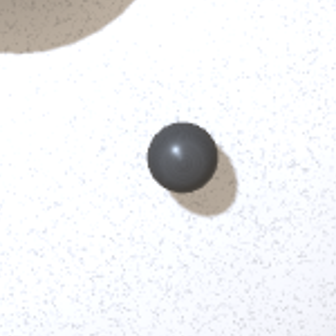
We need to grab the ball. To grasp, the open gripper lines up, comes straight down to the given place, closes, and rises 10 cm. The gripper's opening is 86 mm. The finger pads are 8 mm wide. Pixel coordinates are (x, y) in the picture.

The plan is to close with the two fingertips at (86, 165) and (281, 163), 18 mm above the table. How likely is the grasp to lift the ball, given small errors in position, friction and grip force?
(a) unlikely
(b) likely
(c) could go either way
b
